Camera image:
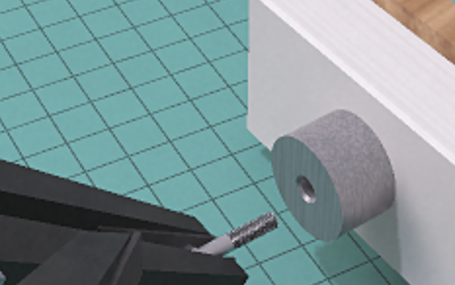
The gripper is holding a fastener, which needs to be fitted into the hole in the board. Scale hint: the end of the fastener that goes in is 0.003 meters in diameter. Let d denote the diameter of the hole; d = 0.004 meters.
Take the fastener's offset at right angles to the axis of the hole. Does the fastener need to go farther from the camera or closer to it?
Farther from the camera, by 1.8 mm.
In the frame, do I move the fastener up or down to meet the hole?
up
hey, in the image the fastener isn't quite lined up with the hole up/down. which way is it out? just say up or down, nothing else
down
